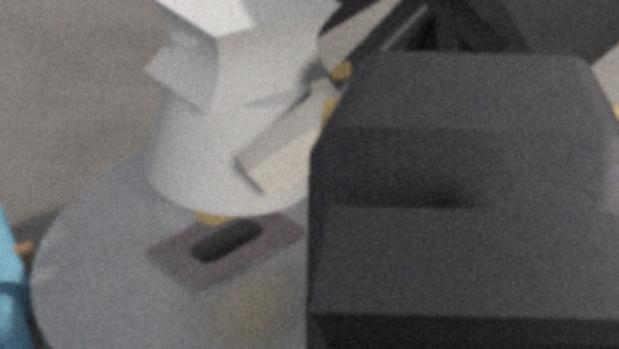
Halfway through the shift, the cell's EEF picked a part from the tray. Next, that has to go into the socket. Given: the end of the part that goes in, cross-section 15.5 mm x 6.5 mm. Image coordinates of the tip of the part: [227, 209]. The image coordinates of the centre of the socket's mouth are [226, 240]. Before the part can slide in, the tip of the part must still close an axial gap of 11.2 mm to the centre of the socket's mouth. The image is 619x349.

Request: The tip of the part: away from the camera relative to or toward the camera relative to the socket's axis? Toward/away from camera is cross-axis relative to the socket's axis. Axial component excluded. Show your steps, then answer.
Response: Bottom at [227, 209], socket at [226, 240]
Gap along the axis ≈ 11.2 mm
Pushed straight in, it lands at [234, 249]
Its miss has a component of 9.6 px toward the camera
Scale that way ≈ 2.67 px/mm
Offset = 9.6 / 2.67 = 3.6 mm
Answer: Toward
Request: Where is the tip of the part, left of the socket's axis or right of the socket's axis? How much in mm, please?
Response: Right, 1.3 mm
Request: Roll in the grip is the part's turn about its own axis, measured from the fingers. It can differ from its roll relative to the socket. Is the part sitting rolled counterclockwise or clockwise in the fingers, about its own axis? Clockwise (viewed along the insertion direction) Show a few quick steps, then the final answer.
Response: Across its bottom, its midline runs from [200, 220] to [253, 199]
Square in the fingers, that would run from [194, 213] to [260, 206]
So it's rolled about 23° counterclockwise
Answer: Counterclockwise
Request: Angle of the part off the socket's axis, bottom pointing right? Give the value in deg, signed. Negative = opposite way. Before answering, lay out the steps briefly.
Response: Bottom at [227, 209]
30 mm back along its center line: [238, 92]
If it were straight, that would be at [208, 93]
The difference has a component of 29.4 px right
At about 4.98 px/mm, that's 29.4 / 4.98 = 5.9 mm
Its tail end leans asin(5.9 / 30) = 11° that way, so its bottom points left
Answer: -11
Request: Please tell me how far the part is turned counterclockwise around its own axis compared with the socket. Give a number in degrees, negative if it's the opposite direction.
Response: 2
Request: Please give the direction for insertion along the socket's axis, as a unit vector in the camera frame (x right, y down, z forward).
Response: [-0.01, 0.82, 0.57]
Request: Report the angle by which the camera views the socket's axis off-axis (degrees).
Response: 52°
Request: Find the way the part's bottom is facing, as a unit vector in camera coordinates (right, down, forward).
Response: [-0.20, 0.84, 0.51]
